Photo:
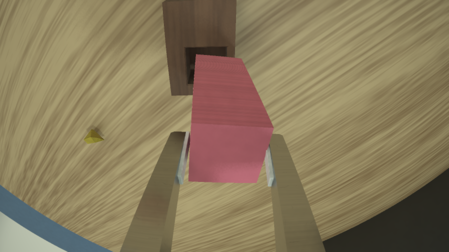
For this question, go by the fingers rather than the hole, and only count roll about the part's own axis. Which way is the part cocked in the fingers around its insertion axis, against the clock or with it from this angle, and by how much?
With the clock, 7°

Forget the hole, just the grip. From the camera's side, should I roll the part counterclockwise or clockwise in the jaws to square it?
counterclockwise

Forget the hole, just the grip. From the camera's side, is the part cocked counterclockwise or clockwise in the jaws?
clockwise

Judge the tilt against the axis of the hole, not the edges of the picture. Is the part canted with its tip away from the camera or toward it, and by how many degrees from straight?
Tip away from the camera, 3°

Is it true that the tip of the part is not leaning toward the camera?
Yes

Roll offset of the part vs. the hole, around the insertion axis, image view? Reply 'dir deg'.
cw 7

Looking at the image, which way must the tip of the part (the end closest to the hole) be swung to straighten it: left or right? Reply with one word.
right

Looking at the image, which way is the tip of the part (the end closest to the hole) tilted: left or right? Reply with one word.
left

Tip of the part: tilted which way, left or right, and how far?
3° to the left

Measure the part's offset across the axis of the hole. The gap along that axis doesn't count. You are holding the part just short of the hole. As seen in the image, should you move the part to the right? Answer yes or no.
No

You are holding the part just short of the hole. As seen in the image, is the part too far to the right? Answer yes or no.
Yes
